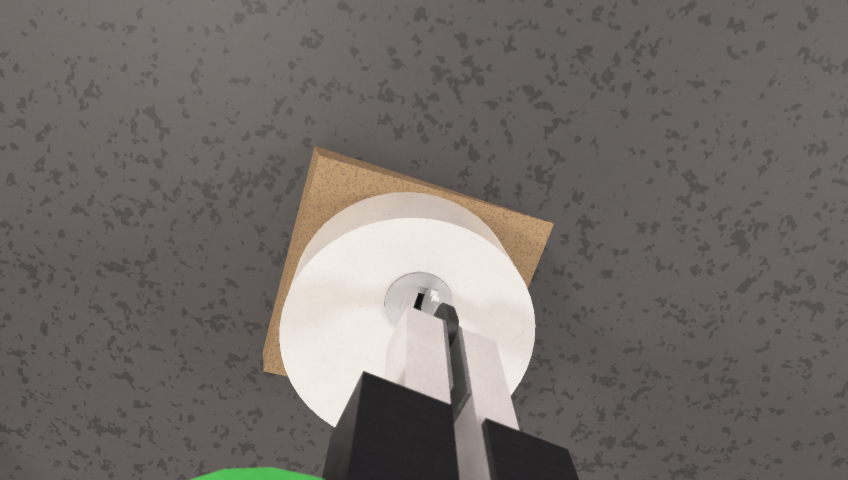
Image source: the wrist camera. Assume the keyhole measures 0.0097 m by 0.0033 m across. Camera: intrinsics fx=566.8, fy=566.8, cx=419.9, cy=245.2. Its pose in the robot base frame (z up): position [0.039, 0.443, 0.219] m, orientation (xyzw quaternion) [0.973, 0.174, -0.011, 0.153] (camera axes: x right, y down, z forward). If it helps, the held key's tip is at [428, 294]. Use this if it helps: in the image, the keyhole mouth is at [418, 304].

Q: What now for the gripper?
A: Roll the held key 7° counterclockwise, as seen from its rear end. Shift the held key 4.3 mm left and 4.3 mm away from the camera. Then guide it straight in.

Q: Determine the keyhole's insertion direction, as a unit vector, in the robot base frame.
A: [-0.15, -0.01, -0.99]

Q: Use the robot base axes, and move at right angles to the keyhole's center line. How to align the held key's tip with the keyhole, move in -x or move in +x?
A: -x

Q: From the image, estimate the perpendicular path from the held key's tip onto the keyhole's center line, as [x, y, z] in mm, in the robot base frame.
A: [-1.6, -5.9, 0.3]

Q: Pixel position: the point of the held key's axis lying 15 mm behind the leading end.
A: [433, 312]

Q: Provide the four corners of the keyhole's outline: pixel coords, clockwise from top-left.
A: [418, 292], [426, 294], [419, 317], [410, 315]

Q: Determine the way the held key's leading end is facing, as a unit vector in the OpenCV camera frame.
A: [-0.09, -0.33, 0.94]

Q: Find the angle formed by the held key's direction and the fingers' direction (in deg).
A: 5°

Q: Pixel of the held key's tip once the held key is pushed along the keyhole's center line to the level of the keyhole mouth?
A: [428, 292]

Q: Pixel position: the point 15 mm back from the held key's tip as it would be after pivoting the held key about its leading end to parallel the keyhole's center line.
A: [432, 313]
